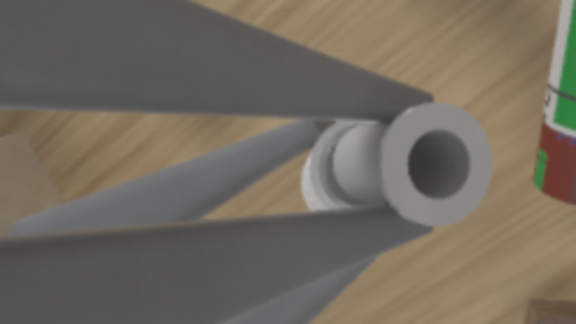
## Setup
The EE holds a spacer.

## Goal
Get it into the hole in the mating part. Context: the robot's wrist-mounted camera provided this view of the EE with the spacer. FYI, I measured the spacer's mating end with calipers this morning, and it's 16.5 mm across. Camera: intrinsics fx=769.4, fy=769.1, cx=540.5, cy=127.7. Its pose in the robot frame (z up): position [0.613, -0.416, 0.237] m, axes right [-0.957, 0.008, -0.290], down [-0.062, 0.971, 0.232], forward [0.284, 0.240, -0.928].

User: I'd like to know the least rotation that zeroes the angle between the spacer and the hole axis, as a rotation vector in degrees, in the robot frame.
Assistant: [5, 12, 11]
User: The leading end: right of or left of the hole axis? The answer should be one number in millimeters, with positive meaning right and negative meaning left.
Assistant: 0.0
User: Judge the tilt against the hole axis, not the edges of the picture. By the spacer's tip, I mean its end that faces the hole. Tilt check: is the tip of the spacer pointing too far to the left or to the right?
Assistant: left
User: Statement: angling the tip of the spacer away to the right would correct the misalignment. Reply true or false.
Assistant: true
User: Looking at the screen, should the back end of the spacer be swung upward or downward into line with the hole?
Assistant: upward
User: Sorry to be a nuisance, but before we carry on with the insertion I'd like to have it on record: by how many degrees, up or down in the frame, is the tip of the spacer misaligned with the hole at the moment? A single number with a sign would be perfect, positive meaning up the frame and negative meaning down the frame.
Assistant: +8.5°
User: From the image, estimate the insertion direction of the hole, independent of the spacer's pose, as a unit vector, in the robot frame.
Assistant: [0.59, 0.41, -0.70]
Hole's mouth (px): [365, 168]
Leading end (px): [370, 162]
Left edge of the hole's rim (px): [325, 166]
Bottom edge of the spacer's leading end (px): [366, 200]
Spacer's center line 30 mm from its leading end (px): [435, 164]
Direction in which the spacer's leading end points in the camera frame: [-0.58, 0.02, 0.82]
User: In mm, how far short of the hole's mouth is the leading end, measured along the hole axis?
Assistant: Can't tell exactly from nearly end-on: about 1 to 19 mm. A side view would settle it.
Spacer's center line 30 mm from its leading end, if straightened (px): [397, 136]
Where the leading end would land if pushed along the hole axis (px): [365, 167]
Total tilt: 16.8 deg
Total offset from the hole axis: 0.3 mm
